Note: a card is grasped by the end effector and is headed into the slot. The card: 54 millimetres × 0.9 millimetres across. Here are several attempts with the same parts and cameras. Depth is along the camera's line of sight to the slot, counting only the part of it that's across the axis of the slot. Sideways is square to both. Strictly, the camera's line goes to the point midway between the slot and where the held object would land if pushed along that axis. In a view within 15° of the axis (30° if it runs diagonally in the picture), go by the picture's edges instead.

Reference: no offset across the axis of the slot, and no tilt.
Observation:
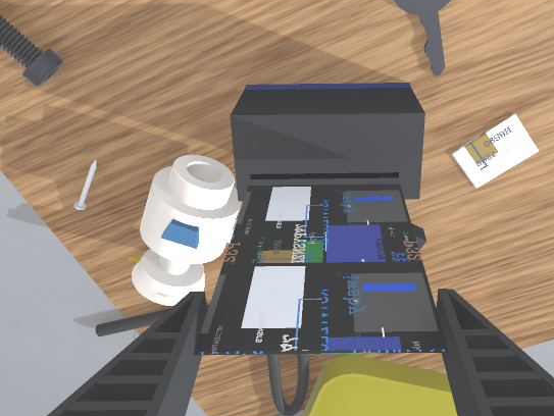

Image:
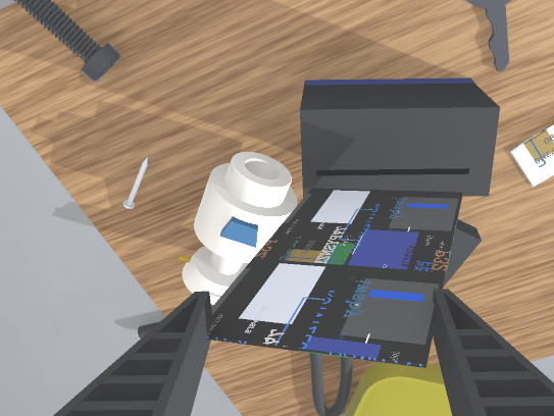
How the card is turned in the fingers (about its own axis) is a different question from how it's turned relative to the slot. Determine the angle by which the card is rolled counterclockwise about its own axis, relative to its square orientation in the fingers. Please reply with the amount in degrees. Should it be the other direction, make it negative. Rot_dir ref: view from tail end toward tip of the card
5
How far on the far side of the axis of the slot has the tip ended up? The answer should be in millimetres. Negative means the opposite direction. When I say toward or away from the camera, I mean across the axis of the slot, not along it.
2.6
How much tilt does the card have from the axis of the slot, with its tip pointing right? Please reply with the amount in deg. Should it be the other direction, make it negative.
17
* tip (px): (384, 190)
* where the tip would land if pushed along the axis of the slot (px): (382, 181)
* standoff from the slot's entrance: 8.2 mm

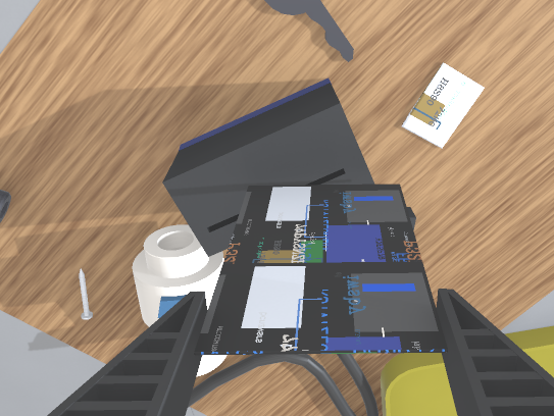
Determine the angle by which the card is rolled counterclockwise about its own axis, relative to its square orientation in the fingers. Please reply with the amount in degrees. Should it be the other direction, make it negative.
0
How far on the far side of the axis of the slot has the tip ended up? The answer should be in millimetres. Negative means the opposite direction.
-5.9
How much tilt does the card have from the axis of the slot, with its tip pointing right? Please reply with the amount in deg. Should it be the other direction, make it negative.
5
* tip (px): (324, 185)
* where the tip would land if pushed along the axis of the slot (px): (323, 180)
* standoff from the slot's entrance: 4.6 mm

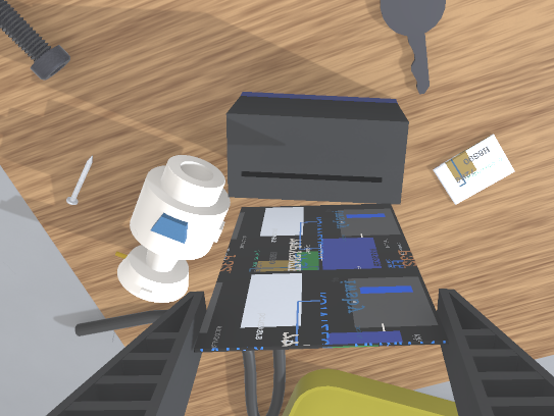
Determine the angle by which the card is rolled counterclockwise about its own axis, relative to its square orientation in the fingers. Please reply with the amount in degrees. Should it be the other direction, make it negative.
0
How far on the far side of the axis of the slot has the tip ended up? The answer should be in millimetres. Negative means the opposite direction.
4.5
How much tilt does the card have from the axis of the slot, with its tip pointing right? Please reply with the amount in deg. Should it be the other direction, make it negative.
-2
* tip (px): (316, 206)
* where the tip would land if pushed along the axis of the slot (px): (317, 188)
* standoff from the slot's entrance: 19.0 mm

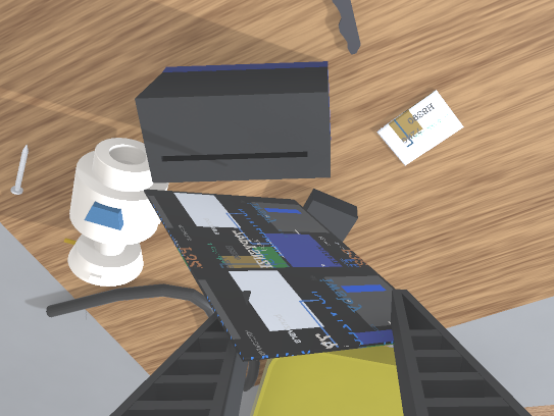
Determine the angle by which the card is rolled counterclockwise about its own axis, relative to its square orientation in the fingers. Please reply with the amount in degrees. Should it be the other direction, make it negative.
-18
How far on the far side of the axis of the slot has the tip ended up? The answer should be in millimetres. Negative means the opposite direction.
3.7
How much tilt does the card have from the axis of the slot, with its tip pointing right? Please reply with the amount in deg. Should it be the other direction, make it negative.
-26
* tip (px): (224, 195)
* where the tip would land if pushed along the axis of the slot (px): (235, 166)
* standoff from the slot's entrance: 23.9 mm

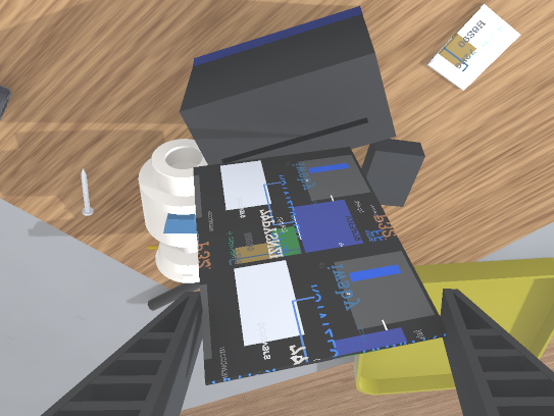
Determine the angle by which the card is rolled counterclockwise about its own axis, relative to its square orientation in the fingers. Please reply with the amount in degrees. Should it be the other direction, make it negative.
0
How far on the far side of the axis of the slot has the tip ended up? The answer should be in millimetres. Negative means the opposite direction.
-0.4
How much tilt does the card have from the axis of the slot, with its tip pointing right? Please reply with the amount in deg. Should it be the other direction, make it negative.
-9
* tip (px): (273, 157)
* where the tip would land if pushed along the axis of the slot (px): (273, 140)
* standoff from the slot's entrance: 10.9 mm

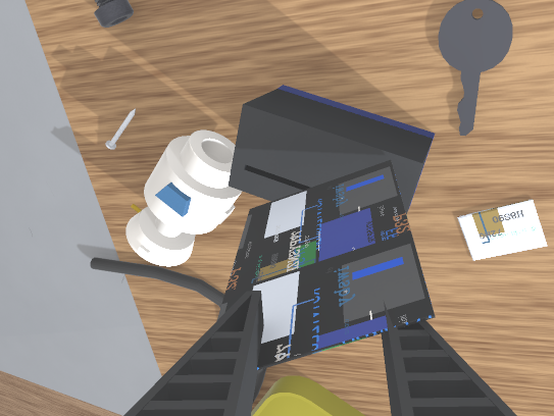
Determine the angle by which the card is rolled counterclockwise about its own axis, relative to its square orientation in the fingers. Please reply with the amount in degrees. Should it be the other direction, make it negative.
20
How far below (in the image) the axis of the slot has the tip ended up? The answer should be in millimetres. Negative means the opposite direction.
-4.9
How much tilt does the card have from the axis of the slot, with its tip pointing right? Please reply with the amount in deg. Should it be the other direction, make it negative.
-16
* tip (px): (319, 185)
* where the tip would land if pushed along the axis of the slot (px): (324, 179)
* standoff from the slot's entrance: 7.4 mm

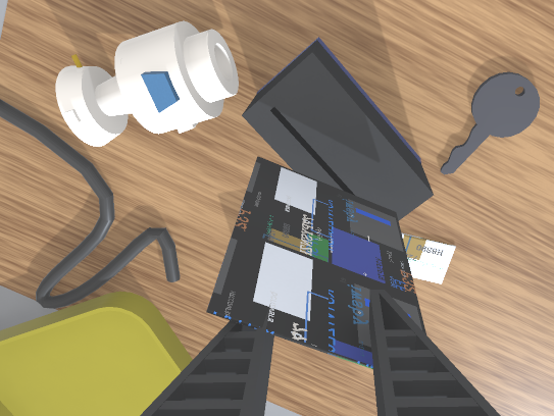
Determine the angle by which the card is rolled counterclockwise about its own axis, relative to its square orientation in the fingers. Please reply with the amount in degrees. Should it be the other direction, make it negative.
-25
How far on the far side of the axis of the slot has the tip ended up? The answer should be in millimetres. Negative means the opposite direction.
4.6
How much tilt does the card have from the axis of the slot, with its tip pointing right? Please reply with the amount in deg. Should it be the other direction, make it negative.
-2
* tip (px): (328, 185)
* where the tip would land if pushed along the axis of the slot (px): (328, 176)
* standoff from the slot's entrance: 8.8 mm
